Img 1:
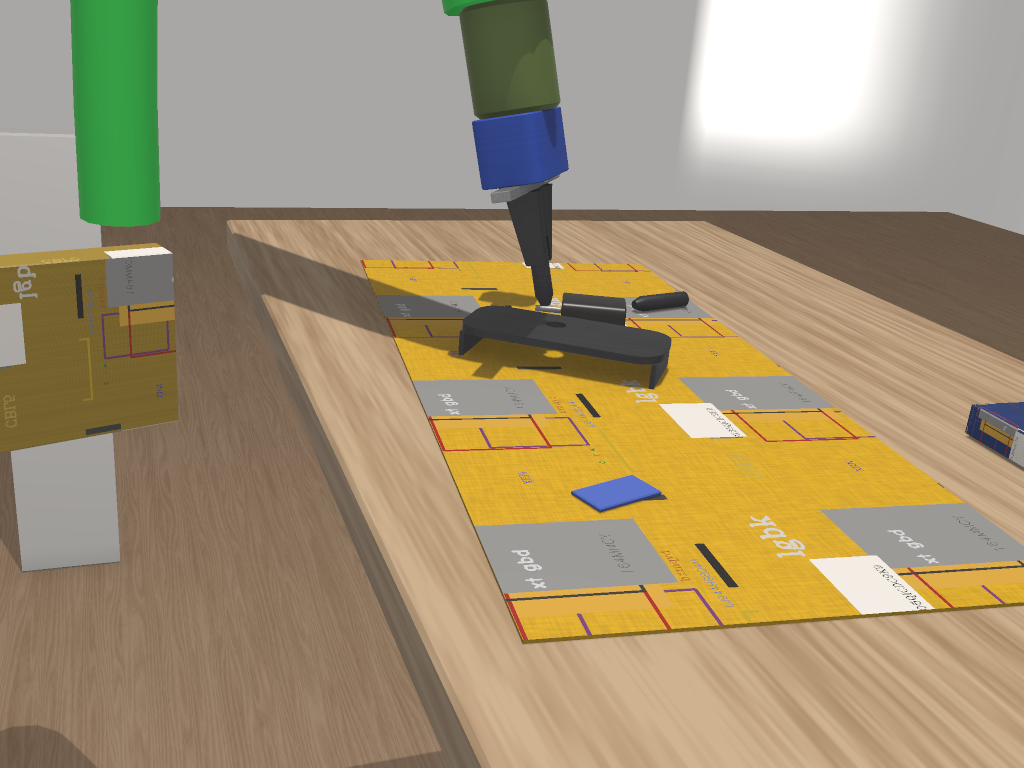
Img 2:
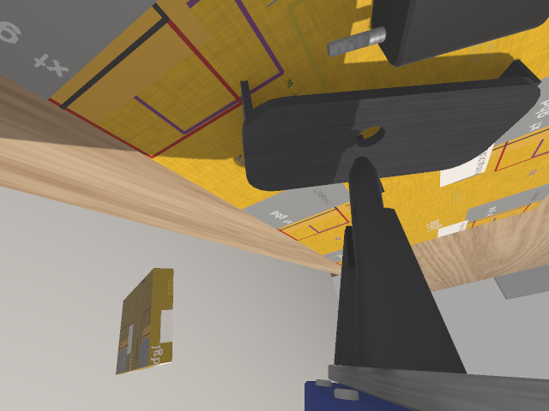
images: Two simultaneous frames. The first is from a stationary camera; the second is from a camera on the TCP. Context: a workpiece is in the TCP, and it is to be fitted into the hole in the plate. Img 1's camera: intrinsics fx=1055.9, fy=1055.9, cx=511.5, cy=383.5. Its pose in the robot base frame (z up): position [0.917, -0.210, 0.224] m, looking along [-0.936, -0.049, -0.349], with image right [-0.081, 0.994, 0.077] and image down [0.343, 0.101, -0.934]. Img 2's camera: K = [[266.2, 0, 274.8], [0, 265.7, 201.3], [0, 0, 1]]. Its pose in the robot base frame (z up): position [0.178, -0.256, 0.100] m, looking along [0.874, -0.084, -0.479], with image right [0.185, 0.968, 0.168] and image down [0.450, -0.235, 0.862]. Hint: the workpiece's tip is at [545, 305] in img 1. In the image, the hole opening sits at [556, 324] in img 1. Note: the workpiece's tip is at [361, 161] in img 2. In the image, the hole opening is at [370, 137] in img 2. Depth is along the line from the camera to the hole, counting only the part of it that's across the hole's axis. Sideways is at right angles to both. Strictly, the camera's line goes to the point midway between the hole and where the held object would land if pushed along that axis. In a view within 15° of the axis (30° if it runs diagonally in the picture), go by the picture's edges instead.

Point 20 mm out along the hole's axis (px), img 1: [559, 294]
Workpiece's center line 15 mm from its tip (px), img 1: [542, 282]
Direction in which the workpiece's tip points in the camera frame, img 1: [0.15, 0.96, 0.26]
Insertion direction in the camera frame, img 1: [-0.08, 0.93, 0.35]
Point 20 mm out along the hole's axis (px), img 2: [387, 174]
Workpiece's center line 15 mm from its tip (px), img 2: [364, 191]
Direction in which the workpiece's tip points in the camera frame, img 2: [0.07, -0.86, 0.51]
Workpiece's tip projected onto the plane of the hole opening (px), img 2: [352, 140]
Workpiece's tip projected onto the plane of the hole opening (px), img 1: [544, 322]

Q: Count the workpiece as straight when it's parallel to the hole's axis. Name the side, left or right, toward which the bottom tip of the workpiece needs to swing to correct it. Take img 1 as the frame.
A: left

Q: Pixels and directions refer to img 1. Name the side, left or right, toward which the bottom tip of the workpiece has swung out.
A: right

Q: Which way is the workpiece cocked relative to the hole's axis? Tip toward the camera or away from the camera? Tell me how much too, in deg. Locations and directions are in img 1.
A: Toward, 5°

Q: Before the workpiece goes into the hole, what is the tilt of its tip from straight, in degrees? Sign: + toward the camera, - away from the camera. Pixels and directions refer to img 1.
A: +5°

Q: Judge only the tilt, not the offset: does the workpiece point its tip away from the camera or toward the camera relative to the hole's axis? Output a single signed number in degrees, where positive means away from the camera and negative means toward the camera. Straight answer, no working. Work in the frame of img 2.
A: 9
